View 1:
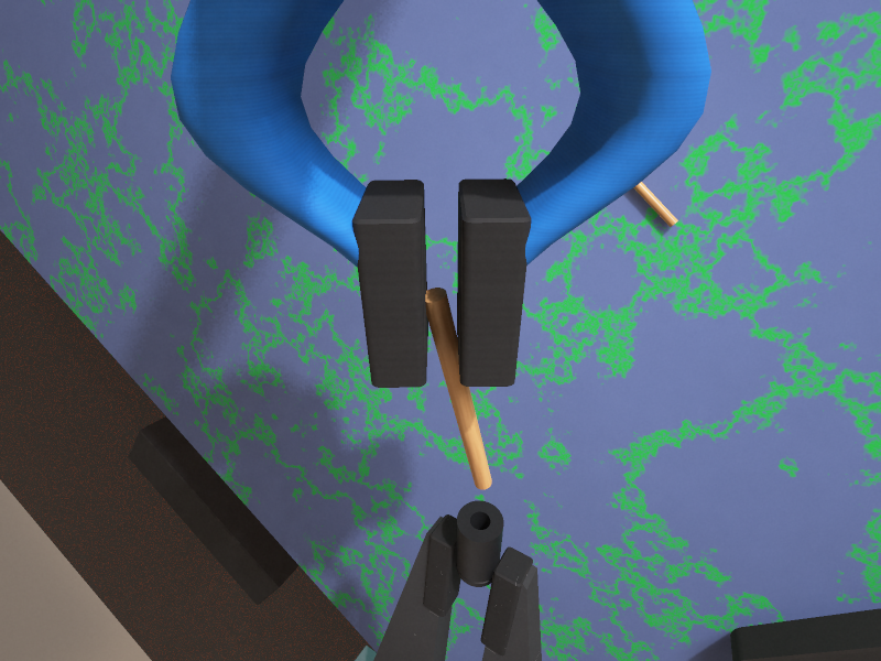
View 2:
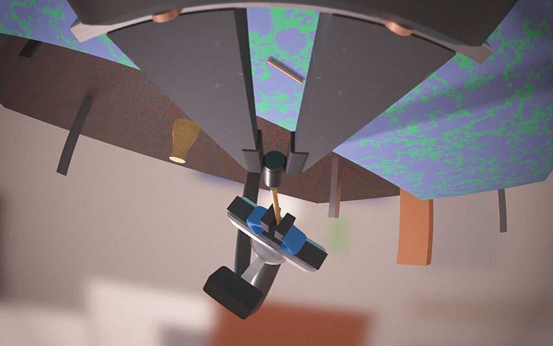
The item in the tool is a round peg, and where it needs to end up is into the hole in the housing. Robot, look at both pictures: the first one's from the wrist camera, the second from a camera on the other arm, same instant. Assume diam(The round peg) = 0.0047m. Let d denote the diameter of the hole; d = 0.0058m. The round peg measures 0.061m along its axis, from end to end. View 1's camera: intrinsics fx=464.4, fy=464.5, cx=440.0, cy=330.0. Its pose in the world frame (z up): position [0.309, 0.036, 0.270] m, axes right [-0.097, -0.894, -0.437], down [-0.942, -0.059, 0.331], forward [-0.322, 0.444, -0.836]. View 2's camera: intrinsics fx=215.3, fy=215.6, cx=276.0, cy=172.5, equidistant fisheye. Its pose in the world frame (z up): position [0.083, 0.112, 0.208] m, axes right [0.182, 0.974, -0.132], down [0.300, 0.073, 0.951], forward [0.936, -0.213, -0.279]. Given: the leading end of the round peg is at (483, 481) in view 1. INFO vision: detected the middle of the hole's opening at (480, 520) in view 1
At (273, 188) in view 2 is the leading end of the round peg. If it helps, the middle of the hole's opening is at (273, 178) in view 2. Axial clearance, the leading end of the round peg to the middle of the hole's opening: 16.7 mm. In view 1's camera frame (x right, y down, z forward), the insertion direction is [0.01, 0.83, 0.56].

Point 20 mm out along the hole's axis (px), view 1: (483, 474)
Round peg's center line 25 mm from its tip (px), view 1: (467, 420)
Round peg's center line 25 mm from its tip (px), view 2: (276, 205)
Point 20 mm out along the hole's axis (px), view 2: (273, 190)
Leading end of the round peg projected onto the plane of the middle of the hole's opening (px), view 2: (273, 178)
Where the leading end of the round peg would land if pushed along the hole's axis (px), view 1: (480, 520)

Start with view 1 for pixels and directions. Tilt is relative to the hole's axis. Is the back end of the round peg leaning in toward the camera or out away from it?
toward

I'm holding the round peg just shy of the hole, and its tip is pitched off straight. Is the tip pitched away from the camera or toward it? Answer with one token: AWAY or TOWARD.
AWAY

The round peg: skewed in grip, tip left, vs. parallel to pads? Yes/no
No

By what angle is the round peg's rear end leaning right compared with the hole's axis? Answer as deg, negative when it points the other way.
-11

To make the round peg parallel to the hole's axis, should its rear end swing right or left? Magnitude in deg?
11° right
